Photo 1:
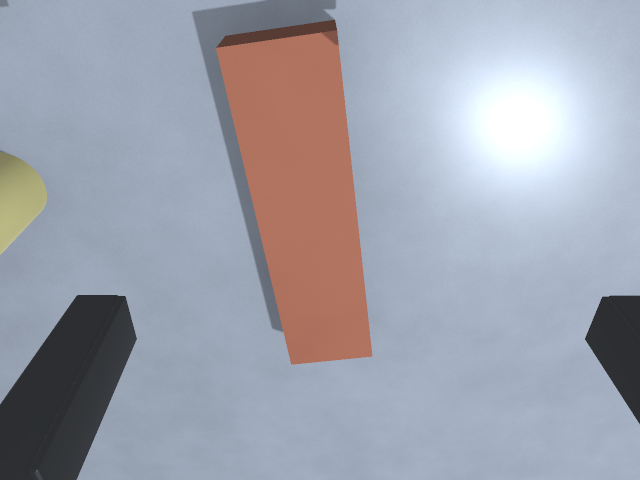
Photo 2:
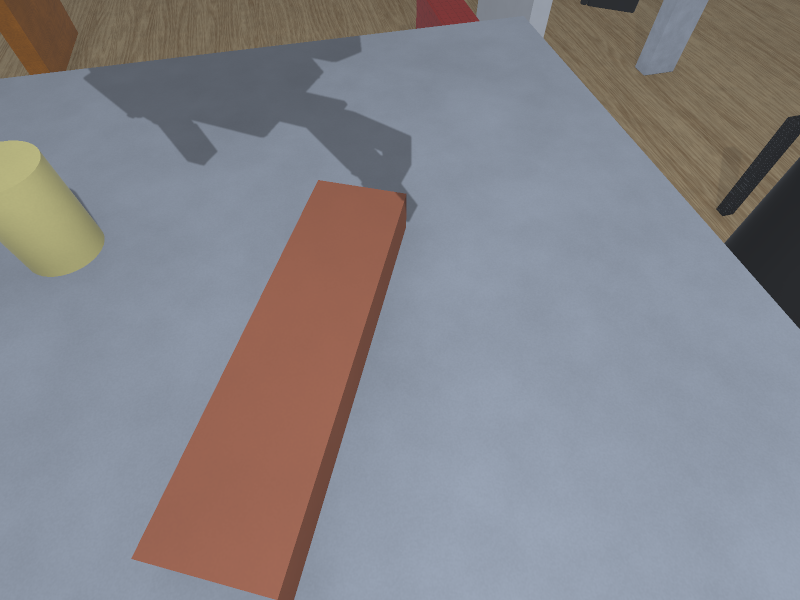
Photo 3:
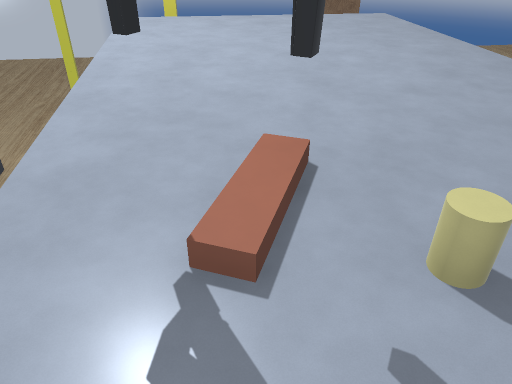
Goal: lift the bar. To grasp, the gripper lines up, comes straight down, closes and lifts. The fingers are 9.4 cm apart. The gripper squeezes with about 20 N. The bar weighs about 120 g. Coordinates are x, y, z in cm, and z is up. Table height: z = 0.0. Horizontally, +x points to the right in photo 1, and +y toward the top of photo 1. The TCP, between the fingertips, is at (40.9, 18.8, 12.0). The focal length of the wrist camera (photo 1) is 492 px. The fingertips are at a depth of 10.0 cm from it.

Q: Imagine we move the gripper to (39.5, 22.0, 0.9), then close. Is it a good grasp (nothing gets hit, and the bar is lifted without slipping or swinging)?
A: Yes

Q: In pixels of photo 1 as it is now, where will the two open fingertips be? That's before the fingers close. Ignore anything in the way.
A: (171, 40) and (433, 41)

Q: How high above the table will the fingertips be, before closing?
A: 0.9 cm
